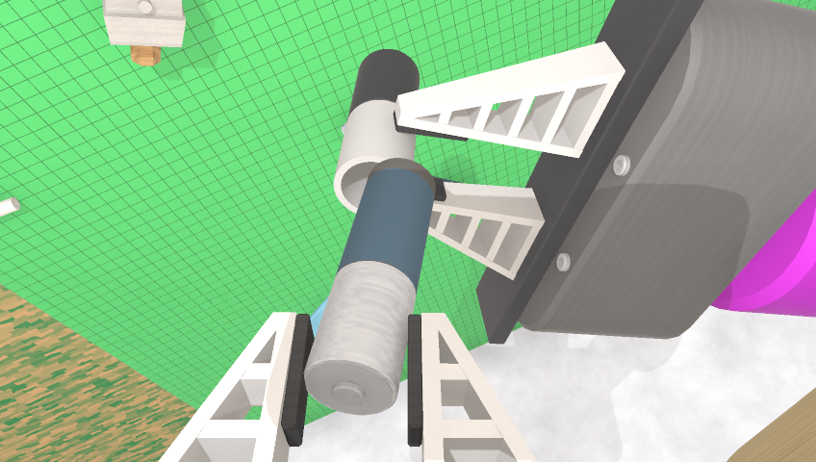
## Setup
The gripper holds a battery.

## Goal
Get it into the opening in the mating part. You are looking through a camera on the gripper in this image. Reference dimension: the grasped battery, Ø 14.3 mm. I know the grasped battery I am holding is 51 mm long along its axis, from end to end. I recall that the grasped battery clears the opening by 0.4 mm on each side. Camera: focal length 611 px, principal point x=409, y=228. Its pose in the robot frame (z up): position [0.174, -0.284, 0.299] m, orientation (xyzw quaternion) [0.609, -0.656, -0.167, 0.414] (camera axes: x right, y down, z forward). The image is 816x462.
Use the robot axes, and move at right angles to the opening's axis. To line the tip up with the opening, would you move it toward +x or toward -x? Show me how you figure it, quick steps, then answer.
Move to the right ≈ -6.3 mm, along [-0.03, -0.92, 0.40]
Move away from the viewer ≈ 11.4 mm, along [-0.99, 0.07, 0.08]
x: -6.3 × -0.03 + 11.4 × -0.99 = -11.1 mm
Answer: -x
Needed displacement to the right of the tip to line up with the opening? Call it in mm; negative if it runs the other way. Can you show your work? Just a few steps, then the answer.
Tip at x=401, y=185, opening at x=372, y=187
Gap along the axis ≈ 12.1 mm
Pushed straight in, it lands at x=404, y=151
Its miss has a component of 27.5 px to the right
Scale that way ≈ 4.38 px/mm
Offset = 27.5 / 4.38 = 6.3 mm
Answer: -6.3
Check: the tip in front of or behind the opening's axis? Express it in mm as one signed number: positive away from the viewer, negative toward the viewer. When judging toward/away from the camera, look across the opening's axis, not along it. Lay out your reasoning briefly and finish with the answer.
Tip at x=401, y=185, opening at x=372, y=187
Gap along the axis ≈ 12.1 mm
Pushed straight in, it lands at x=404, y=151
Its miss has a component of 39.9 px toward the viewer
Scale that way ≈ 3.5 px/mm
Offset = 39.9 / 3.5 = 11.4 mm
Answer: -11.4
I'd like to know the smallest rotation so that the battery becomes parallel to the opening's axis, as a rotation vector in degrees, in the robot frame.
[6, 0, 0]
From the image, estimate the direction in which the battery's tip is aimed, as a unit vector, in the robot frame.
[-0.11, -0.48, -0.87]
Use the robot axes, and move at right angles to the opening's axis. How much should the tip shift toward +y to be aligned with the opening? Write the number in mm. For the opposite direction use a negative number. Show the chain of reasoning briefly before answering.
Move to the right ≈ -6.3 mm, along [-0.03, -0.92, 0.40]
Move away from the viewer ≈ 11.4 mm, along [-0.99, 0.07, 0.08]
y: -6.3 × -0.92 + 11.4 × 0.07 = 6.6 mm
Answer: 6.6
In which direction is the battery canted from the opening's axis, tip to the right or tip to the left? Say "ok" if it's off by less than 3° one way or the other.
right
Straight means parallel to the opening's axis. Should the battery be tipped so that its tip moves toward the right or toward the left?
Its tip should move toward the left.
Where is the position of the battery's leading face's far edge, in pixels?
x=398, y=211
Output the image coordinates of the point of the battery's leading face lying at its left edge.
x=368, y=179
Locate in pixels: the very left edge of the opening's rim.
x=340, y=184
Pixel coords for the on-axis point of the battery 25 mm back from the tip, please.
x=380, y=270
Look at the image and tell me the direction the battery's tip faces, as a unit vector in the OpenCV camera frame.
[0.15, -0.66, 0.74]
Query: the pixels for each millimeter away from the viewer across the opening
3.3
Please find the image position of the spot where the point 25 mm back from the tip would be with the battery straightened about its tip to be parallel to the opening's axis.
x=394, y=272
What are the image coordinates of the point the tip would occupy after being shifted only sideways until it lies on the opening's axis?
x=367, y=222
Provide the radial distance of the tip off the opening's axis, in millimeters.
13.0 mm
